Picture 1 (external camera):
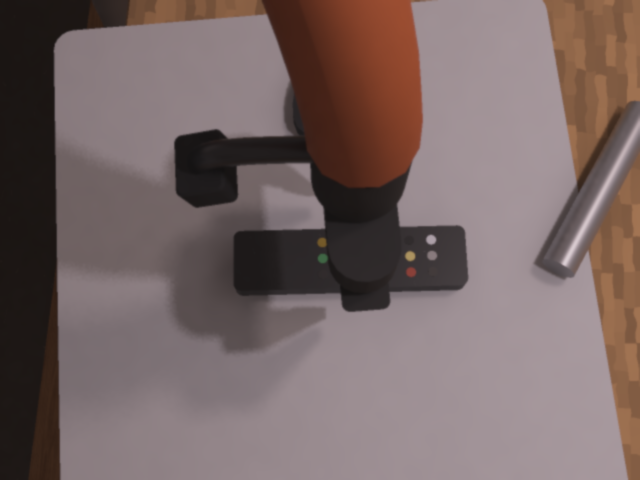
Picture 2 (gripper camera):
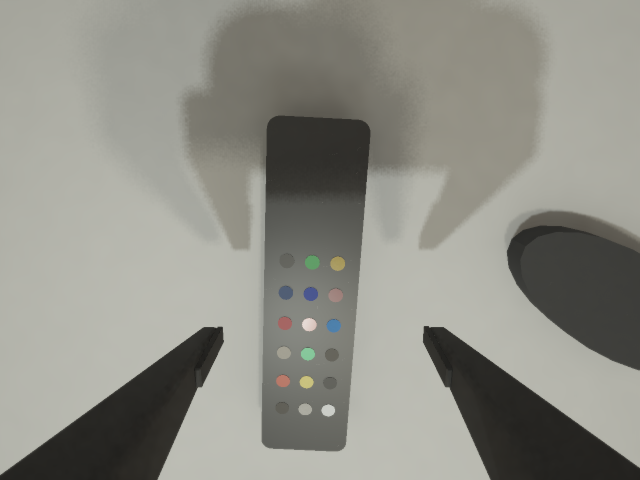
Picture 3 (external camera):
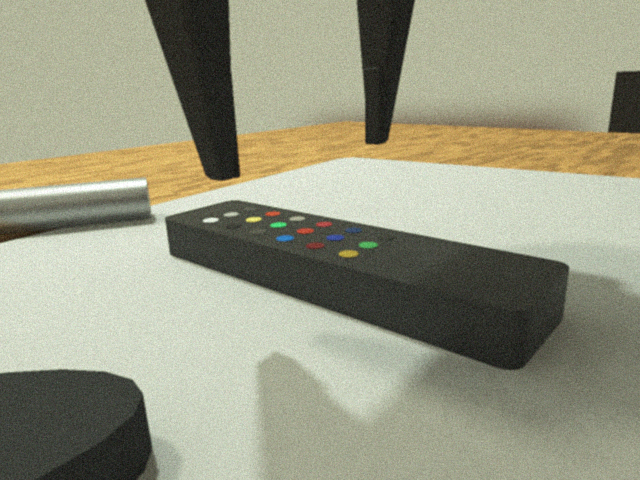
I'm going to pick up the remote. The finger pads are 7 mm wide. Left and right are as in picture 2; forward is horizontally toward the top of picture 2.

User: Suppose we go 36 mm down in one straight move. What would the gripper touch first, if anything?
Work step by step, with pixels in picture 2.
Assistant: Path of the gripper's tip: (323, 333) to (323, 299)
Height above the table: 50 mm to 14 mm
Nothing is in the way.
Answer: Nothing
